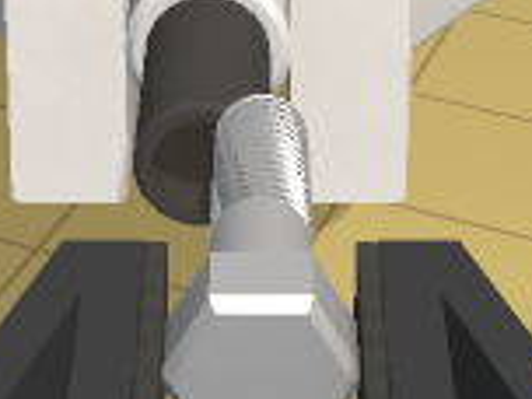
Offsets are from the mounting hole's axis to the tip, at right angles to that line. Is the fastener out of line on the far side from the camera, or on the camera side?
On the camera side, 2.4 mm.
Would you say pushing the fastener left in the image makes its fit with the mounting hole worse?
No
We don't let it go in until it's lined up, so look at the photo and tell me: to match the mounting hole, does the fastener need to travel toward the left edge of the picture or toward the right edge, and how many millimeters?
Toward the left edge, 3.7 mm
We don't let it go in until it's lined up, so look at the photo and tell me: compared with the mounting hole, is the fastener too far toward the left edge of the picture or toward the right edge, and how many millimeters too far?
Toward the right edge, 3.7 mm
